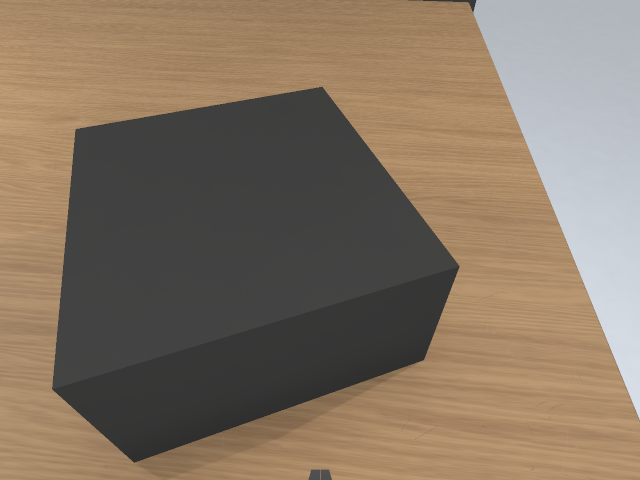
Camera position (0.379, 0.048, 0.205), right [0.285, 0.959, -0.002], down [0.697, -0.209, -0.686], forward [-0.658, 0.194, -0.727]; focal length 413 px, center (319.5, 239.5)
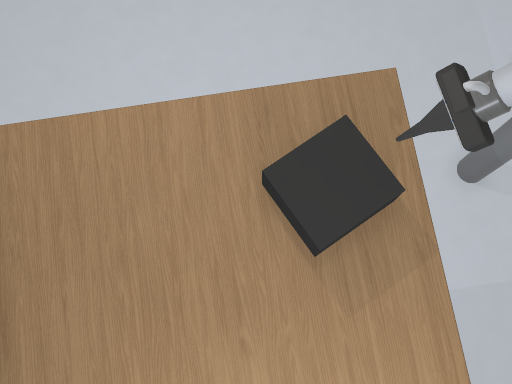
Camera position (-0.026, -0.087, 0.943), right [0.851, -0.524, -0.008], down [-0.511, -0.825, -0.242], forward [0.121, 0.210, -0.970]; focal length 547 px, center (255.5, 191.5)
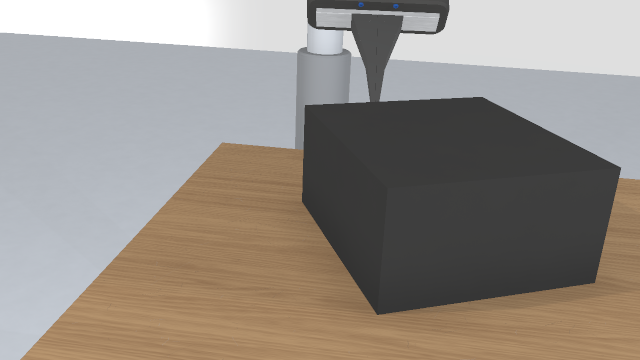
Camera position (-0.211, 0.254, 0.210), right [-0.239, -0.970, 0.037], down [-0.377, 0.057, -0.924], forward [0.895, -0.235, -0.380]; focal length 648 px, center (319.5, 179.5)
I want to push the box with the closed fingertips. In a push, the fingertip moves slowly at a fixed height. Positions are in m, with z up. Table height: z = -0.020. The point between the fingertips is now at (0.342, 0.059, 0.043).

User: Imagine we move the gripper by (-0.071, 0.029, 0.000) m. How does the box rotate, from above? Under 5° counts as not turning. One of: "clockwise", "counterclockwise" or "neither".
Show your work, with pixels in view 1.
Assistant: The push goes from (320, 477) to (335, 296).
In view 1, it goes mostly up.
The center of mass is at (244, 241). Projected to the push's height, it's at (240, 217).
The push's line passes right of the center of mass.
Pushing up, right of the center of mass, turns it counterclockwise.
Answer: counterclockwise

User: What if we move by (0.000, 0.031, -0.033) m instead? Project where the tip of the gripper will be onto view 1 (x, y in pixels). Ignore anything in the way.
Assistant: (390, 475)

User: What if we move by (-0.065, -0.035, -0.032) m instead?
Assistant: (214, 375)
